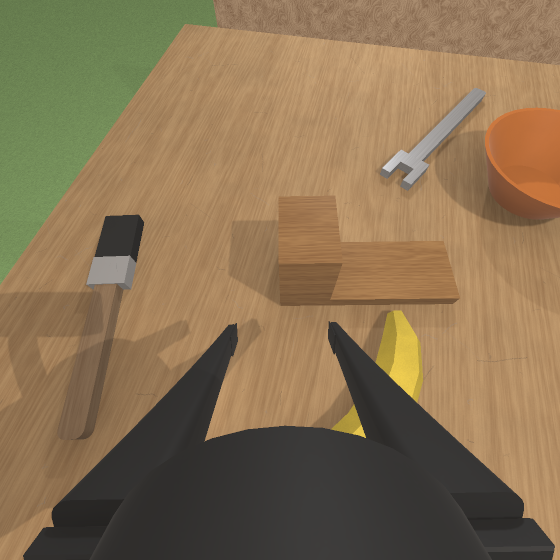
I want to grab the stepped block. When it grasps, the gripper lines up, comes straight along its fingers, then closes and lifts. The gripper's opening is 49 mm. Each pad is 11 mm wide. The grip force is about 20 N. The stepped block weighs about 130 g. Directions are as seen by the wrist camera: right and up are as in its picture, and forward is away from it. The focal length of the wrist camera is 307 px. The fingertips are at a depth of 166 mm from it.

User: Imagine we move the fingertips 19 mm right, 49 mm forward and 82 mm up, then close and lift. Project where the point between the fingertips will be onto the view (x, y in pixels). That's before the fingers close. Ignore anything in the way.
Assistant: (308, 202)

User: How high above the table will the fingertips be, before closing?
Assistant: 70 mm

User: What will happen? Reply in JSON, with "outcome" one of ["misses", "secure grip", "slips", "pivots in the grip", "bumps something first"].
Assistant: {"outcome": "secure grip"}
